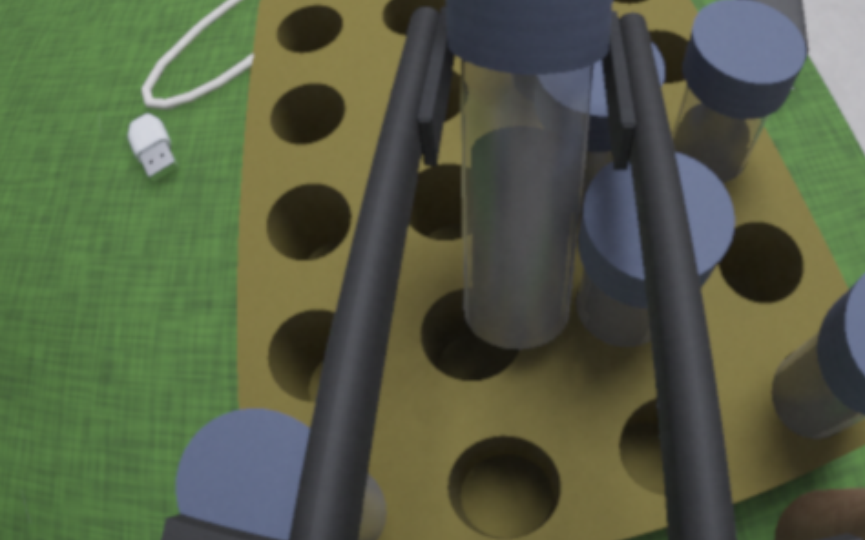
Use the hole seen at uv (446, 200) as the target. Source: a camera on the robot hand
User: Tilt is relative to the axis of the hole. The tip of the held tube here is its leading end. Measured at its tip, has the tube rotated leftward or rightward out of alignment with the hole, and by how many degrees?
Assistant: Leftward, 5°
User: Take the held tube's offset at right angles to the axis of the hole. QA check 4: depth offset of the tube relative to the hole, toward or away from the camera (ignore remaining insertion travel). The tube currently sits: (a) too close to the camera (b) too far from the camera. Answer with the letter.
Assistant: a
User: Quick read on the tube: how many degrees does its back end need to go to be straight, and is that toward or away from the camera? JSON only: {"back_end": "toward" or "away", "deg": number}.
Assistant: {"back_end": "toward", "deg": 23}
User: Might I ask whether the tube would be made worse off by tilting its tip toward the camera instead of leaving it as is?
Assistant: Yes
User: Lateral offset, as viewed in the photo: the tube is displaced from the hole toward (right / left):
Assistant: Right
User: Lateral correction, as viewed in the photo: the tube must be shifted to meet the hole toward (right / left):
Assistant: Left
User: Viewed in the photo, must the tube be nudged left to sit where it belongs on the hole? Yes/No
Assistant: Yes
